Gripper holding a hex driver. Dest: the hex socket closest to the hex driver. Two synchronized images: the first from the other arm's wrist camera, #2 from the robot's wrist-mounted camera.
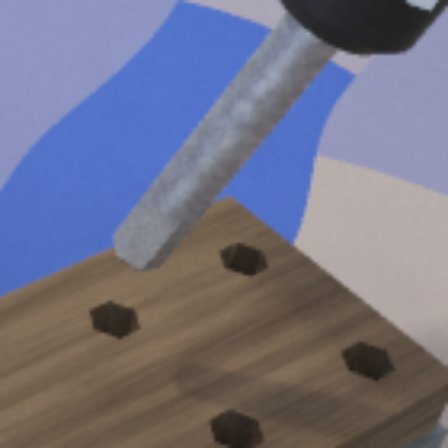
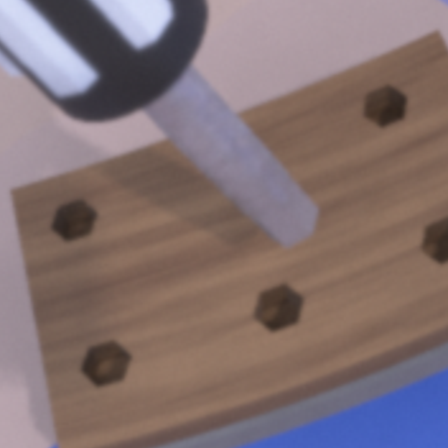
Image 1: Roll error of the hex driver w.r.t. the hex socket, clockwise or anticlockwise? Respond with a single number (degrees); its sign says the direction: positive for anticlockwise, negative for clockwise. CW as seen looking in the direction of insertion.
0
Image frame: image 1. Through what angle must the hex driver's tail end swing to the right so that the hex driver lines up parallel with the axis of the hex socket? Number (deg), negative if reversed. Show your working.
Lower end at [133, 254]
30 mm back along its center line: [265, 89]
If it were straight, that would be at [178, 69]
The difference has a component of 90.3 px to the right
At about 8.34 px/mm, that's 90.3 / 8.34 = 10.8 mm
Its tail end leans asin(10.8 / 30) = 21° that way, so its lower end points to the left
Answer: -21
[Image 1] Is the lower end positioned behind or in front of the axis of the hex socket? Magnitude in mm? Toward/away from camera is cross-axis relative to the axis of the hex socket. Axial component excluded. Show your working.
Image 1: lower end at [133, 254], hex socket at [114, 319]
Image 2: lower end at [294, 224], hex socket at [278, 307]
Let g be the gap along the axis, d the offset away from image 1's camera, and s the offset to the right in image 1
s ≈ 0.5 mm
In image 1 it looks 9.2 mm out along the axis: 0.74 g + 0.67 d = 9.2
In image 2 it looks 10.7 mm out along the axis: 0.32 g - 0.7 d + 0.64 s = 10.7
Solving: g = 18.3 mm, d = -6.5 mm
Answer: 6.5 mm in front
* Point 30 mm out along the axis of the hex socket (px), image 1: [153, 157]
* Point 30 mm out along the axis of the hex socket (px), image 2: [265, 234]
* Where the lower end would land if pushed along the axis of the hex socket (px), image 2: [300, 269]
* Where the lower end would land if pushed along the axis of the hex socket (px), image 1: [110, 350]
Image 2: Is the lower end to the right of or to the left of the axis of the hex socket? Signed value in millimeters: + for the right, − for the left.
3.9
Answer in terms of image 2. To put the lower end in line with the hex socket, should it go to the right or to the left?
Left
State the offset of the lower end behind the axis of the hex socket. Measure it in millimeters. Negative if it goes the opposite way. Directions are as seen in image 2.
5.3
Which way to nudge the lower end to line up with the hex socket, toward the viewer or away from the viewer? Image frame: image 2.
Toward
